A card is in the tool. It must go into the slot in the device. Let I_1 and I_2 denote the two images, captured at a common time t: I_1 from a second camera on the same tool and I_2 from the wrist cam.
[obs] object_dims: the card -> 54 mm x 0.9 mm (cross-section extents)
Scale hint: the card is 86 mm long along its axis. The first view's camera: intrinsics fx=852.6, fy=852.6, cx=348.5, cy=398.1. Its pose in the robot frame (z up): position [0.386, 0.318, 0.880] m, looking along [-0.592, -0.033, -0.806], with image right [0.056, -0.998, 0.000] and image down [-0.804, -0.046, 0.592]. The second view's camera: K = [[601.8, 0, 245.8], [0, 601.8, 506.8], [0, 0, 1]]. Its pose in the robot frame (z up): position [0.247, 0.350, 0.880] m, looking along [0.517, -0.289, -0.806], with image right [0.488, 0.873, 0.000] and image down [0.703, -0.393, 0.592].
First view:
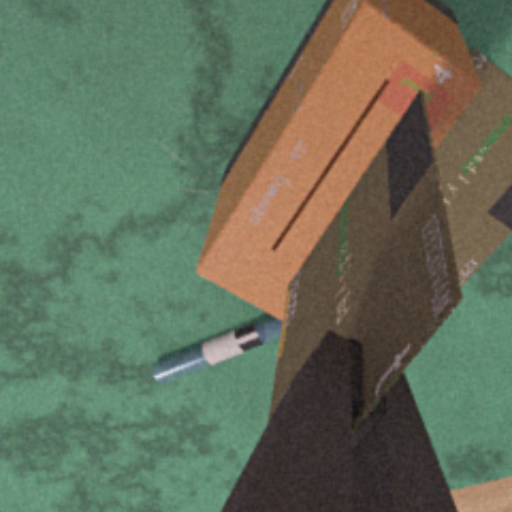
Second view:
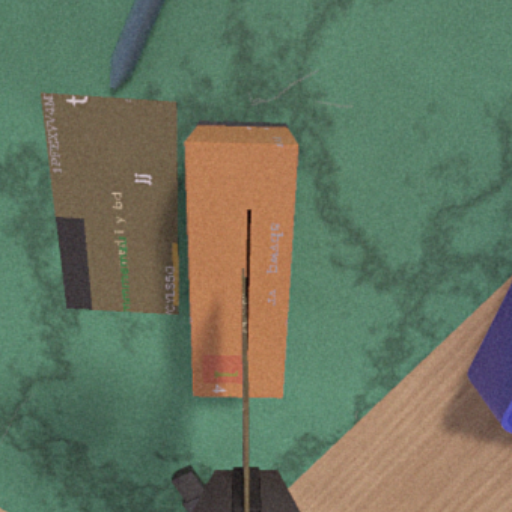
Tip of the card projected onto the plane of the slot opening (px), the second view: (243, 322)
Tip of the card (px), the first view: (350, 194)
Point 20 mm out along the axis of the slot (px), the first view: (325, 201)
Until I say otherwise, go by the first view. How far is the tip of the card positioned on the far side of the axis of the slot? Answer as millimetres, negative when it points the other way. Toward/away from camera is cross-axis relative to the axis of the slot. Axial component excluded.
-7.4
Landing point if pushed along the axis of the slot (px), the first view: (350, 142)
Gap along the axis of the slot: 32.8 mm
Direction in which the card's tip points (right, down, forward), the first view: [0.01, -0.59, 0.81]
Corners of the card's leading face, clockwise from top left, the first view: (415, 94), (419, 97), (294, 282), (290, 280)
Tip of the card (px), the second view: (243, 358)
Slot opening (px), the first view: (326, 170)
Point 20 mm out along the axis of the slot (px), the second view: (247, 315)
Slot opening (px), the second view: (247, 295)
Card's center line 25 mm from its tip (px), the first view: (349, 245)
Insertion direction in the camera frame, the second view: [0.00, -0.59, 0.81]
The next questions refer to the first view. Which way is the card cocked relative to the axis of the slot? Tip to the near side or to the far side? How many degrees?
0°
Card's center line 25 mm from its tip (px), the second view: (244, 393)
